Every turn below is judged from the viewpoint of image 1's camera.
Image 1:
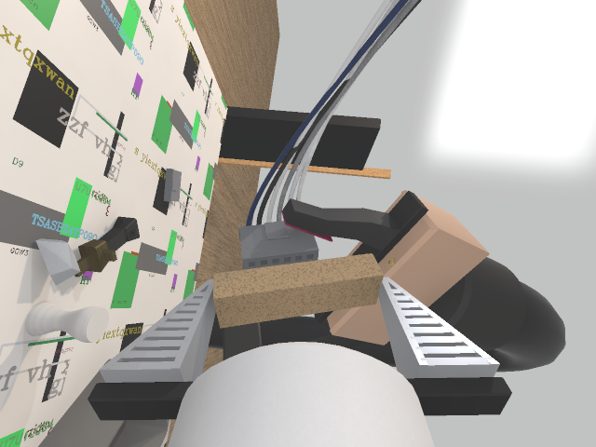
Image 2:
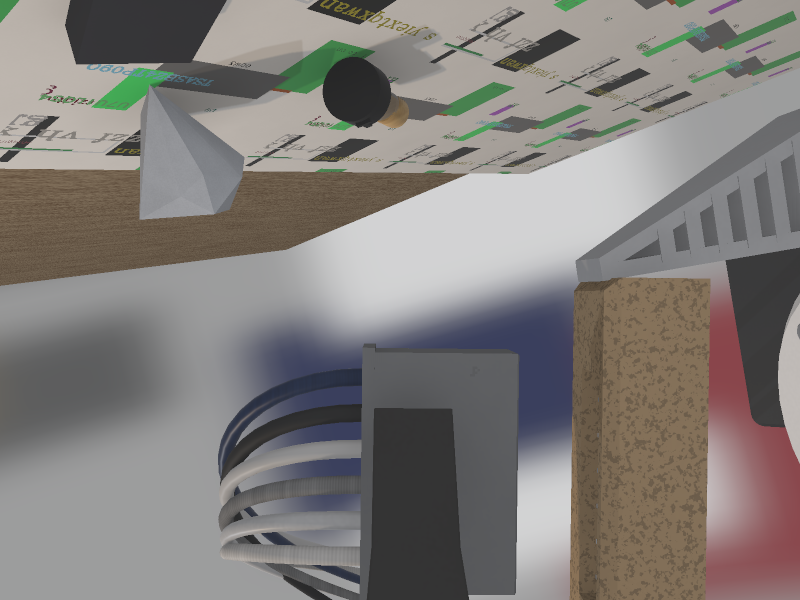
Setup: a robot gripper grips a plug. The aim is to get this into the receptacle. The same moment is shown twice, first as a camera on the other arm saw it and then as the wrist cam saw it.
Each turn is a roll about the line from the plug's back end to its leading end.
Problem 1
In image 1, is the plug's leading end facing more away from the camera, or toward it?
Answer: toward
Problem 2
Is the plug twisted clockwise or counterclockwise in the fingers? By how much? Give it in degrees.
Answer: 31° counterclockwise
